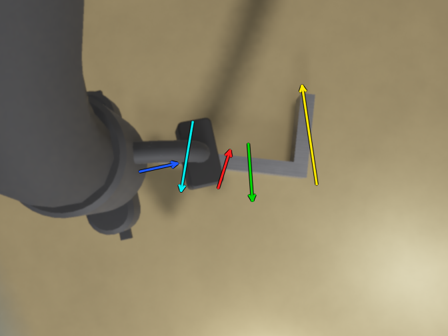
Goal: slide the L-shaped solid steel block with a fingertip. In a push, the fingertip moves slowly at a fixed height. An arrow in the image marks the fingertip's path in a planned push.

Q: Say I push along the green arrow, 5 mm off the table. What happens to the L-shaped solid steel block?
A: It slides along with almost no turn.
